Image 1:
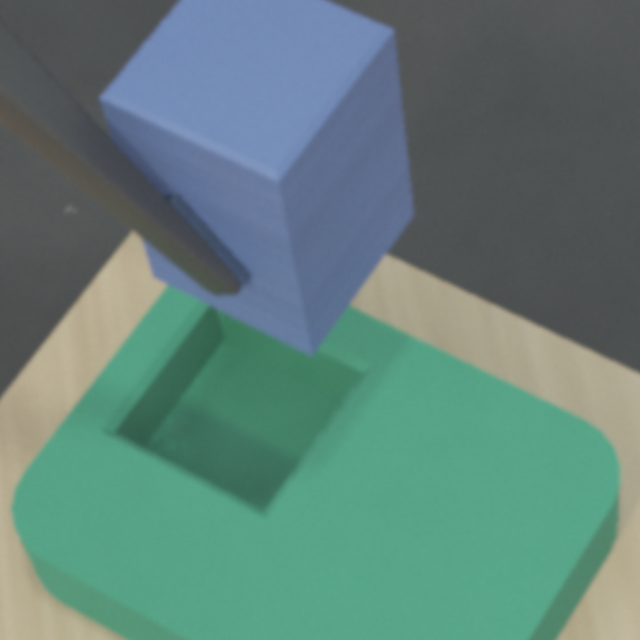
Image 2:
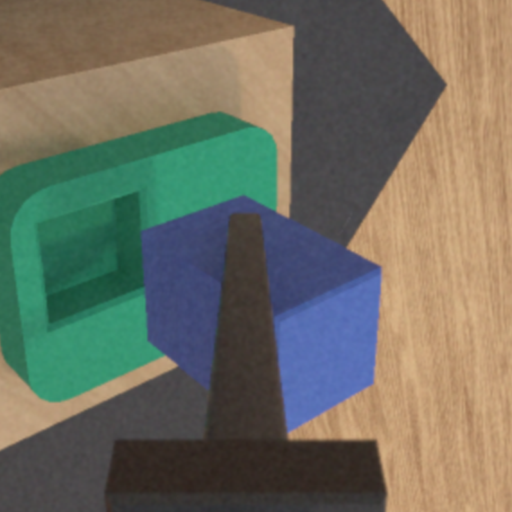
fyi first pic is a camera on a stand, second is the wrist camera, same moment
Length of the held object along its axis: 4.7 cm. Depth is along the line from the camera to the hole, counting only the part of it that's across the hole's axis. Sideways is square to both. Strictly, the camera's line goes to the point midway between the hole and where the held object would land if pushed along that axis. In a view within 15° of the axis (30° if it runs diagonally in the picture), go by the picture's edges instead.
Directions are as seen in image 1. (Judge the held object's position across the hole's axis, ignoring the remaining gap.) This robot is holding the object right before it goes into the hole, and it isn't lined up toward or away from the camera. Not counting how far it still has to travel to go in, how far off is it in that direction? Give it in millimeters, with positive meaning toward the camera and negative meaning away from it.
-3 mm

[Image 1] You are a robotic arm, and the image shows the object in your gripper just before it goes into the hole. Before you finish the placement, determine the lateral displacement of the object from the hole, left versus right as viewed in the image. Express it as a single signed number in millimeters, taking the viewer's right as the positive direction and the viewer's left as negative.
+13 mm

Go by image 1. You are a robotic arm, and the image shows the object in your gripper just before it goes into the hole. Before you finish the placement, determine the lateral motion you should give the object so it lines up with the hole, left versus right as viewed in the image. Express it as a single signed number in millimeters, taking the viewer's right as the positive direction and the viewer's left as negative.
-13 mm
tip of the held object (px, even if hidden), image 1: (284, 249)
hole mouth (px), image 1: (237, 397)
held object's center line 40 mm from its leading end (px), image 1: (253, 91)
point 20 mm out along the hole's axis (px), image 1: (221, 336)
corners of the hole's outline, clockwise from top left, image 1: (213, 294), (361, 367), (263, 507), (112, 428)
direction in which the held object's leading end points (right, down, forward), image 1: [0.06, 0.50, 0.86]
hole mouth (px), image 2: (97, 259)
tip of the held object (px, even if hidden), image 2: (194, 265)
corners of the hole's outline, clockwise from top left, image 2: (39, 225), (141, 192), (147, 288), (51, 326)
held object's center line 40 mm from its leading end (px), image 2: (306, 339)
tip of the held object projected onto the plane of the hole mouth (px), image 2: (116, 214)
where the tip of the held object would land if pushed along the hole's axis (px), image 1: (307, 366)
